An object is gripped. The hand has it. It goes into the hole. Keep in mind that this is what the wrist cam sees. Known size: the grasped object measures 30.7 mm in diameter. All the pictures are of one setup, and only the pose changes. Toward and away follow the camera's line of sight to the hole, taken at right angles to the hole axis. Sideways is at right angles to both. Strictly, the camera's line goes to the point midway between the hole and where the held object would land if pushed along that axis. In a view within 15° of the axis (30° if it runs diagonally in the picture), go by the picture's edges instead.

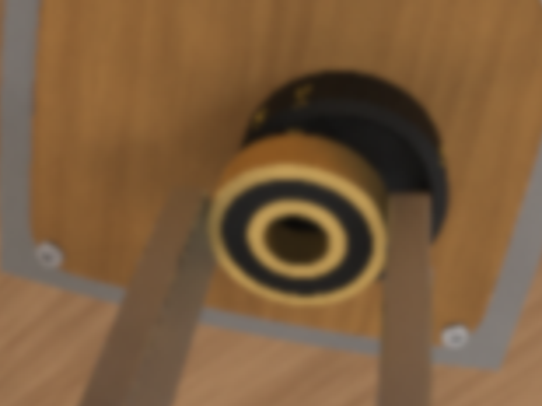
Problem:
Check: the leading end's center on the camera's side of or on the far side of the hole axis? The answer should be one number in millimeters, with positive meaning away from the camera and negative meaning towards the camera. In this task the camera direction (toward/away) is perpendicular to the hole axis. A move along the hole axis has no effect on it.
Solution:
1
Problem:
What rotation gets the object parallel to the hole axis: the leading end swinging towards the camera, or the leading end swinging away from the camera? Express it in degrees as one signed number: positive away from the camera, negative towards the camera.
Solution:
6

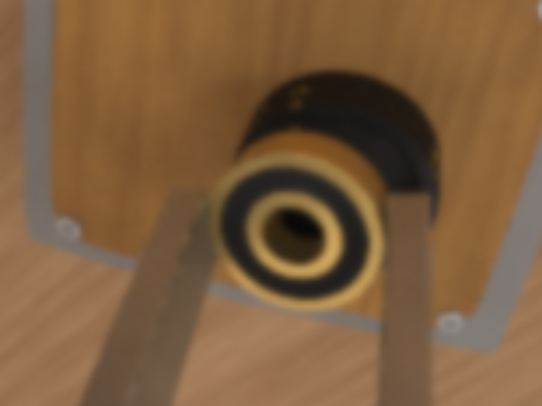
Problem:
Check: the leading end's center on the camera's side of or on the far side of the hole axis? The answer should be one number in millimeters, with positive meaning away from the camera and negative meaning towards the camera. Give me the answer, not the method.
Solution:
-2
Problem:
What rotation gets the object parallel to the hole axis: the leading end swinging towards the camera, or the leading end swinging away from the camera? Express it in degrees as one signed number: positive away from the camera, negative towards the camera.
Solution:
-8

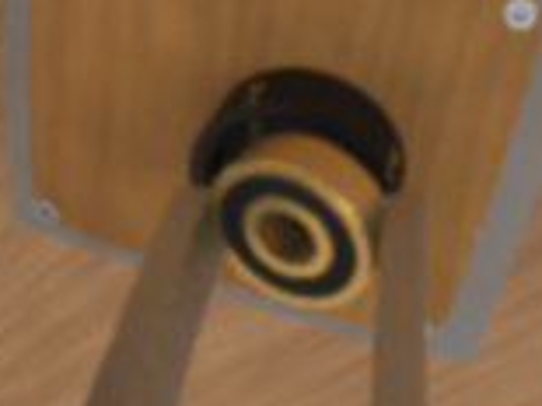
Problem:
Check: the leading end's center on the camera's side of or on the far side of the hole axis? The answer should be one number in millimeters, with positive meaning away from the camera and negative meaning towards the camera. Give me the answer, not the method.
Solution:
-4

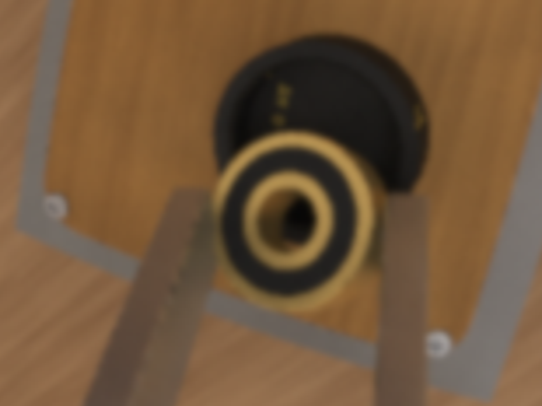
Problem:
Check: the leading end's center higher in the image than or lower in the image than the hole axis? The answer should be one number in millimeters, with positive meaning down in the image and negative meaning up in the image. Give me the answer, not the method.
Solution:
13
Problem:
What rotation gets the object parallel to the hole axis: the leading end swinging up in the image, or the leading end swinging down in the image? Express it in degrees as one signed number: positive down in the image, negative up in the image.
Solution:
-24

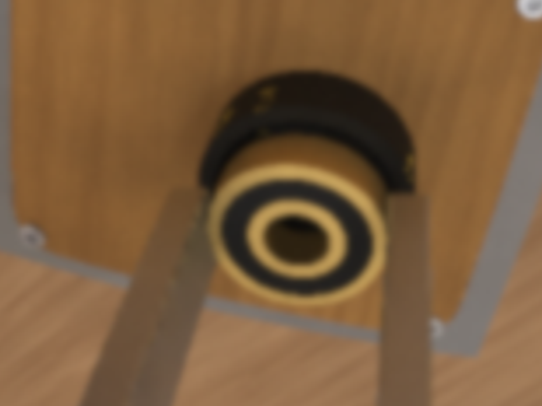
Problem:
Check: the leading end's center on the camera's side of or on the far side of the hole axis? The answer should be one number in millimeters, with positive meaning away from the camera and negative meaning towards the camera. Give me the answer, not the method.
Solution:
0
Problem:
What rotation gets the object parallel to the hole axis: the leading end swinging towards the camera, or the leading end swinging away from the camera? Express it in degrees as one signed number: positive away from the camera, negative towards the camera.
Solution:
0

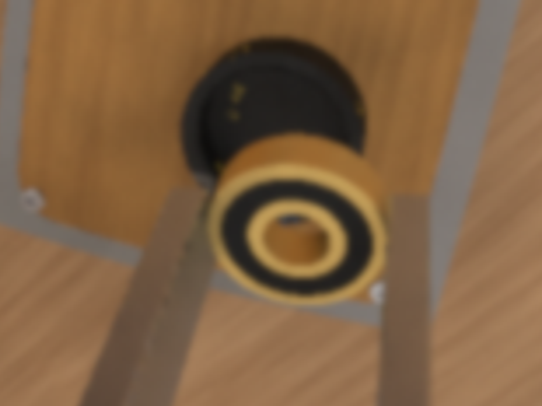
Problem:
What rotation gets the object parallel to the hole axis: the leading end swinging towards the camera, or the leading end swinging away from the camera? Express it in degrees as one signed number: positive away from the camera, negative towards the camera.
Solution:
11

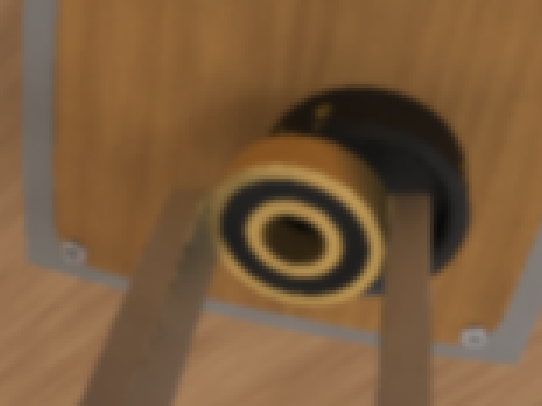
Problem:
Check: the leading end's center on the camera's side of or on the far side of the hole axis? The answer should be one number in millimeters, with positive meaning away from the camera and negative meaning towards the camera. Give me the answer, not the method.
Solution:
-1
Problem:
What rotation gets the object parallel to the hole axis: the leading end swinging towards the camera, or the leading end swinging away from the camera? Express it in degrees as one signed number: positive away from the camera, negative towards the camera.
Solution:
2

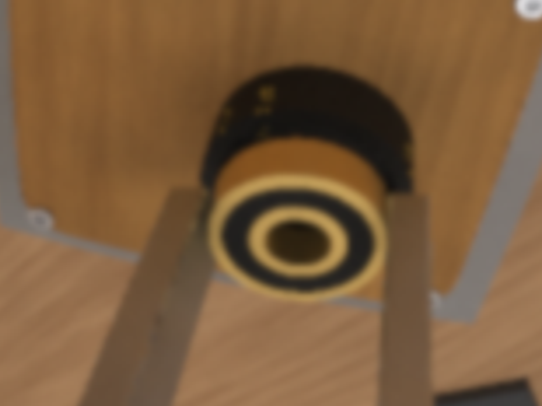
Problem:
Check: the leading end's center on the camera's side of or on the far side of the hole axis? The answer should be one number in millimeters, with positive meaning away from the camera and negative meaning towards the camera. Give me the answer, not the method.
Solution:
-2
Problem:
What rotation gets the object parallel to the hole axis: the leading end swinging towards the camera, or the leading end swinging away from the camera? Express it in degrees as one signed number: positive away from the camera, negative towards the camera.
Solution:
-1
